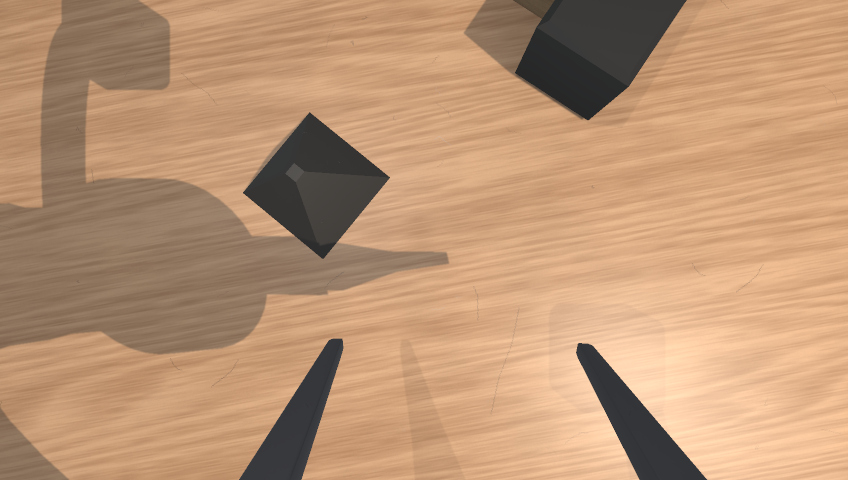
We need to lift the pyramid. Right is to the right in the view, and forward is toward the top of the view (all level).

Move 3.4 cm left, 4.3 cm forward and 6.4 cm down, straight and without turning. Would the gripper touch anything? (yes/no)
yes

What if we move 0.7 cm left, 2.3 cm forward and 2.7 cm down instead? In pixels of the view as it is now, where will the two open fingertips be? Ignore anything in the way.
(342, 269) and (531, 272)

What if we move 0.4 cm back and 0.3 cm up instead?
(340, 359) and (580, 364)

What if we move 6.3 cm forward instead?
(344, 151) and (574, 154)

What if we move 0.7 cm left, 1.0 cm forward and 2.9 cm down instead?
(342, 301) and (530, 305)

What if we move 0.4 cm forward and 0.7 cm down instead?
(348, 327) and (568, 331)
